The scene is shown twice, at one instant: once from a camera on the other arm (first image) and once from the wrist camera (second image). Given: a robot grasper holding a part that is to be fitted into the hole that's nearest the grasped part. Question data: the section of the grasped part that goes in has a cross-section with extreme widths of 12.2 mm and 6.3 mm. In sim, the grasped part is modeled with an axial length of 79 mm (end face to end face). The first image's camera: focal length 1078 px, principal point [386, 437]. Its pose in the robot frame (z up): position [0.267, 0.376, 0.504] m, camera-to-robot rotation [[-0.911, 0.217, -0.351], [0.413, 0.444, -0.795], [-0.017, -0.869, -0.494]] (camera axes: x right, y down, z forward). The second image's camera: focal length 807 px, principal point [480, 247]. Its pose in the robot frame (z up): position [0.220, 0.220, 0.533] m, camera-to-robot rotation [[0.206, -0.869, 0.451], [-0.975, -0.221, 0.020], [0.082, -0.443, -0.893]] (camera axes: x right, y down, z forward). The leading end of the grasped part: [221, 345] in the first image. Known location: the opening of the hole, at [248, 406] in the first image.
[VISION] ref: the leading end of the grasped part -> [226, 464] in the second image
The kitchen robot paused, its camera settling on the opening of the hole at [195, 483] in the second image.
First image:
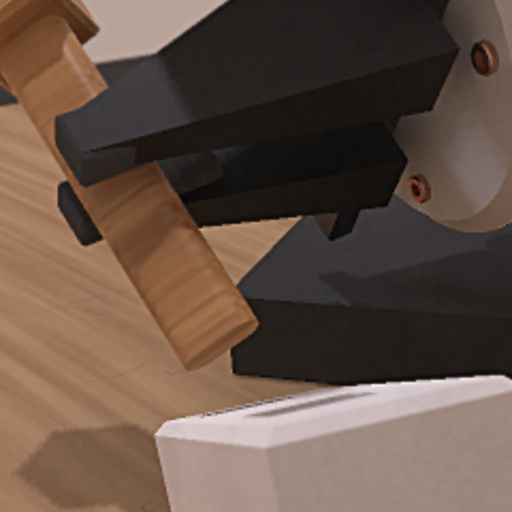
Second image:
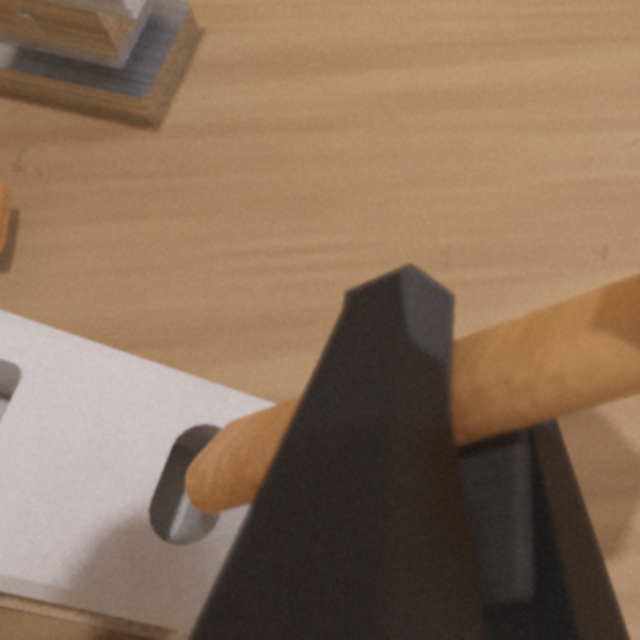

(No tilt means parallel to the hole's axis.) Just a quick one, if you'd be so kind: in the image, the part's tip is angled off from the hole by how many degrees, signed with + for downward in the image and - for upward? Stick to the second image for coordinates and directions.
+9°
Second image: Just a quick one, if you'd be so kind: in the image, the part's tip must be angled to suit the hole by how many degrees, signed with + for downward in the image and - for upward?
-9°
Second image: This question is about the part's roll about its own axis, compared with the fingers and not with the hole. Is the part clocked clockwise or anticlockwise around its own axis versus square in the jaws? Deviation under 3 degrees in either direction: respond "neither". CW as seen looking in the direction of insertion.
Clockwise
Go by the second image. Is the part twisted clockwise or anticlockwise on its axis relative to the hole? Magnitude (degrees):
Clockwise, 28 degrees
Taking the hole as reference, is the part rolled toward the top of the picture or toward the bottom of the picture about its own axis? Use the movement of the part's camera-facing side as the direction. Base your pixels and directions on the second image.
Up
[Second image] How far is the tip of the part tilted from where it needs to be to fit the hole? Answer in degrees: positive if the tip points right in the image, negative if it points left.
-25°
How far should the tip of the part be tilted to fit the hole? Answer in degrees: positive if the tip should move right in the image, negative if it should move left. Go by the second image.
+25°
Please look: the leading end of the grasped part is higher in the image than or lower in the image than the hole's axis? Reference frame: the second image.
Higher
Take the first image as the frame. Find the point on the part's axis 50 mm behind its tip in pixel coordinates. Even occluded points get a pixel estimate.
[46, 67]
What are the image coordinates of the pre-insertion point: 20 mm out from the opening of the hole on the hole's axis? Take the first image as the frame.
[217, 263]
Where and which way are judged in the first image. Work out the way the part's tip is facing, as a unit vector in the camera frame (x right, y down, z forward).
[0.54, 0.83, -0.17]
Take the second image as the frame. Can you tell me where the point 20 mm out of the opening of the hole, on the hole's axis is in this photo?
[239, 469]
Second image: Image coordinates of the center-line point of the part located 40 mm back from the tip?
[536, 364]
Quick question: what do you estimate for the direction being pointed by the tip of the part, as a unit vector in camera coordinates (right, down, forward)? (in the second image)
[-0.81, 0.34, 0.48]
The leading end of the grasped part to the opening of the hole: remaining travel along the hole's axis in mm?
8.9 mm
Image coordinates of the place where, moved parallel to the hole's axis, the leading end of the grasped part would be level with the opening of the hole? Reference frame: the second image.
[207, 471]
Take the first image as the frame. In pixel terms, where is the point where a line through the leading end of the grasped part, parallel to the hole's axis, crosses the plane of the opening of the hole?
[235, 409]
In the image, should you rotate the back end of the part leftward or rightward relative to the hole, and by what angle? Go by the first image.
Rightward, 19°
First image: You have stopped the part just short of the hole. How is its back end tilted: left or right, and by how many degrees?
Left, 19°
